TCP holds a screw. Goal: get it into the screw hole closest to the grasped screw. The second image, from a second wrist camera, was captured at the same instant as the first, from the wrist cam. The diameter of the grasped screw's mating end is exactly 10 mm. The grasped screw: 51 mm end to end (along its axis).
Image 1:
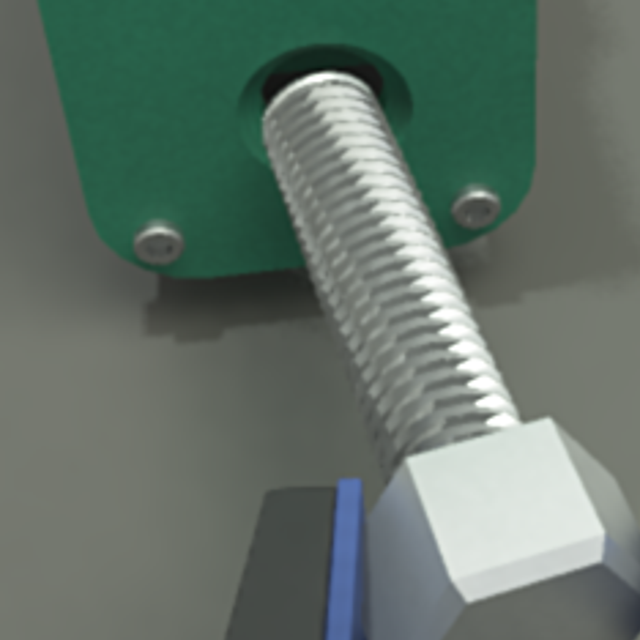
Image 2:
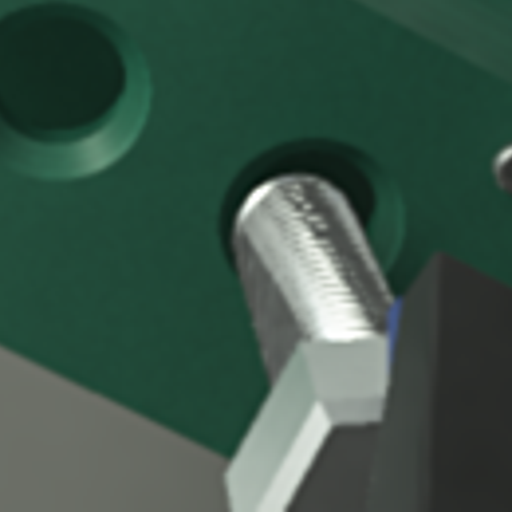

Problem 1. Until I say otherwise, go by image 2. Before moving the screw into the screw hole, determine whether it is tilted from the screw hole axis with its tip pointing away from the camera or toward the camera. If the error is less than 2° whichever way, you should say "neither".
Away
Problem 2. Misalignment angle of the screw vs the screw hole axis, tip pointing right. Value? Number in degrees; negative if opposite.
-6
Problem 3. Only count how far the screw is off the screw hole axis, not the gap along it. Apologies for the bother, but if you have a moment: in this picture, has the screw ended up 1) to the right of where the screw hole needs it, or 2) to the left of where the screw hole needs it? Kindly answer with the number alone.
2
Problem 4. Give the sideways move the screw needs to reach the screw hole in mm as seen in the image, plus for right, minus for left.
+1 mm
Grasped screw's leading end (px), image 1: (319, 118)
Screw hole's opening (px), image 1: (325, 113)
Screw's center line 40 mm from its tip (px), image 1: (474, 501)
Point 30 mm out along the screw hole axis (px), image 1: (355, 389)
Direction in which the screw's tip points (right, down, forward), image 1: [-0.32, -0.59, 0.74]
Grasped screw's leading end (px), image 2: (296, 235)
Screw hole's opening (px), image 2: (311, 224)
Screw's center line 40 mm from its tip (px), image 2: (372, 455)
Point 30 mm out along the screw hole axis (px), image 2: (325, 443)
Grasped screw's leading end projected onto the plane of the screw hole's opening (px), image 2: (295, 223)
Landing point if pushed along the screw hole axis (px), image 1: (317, 103)
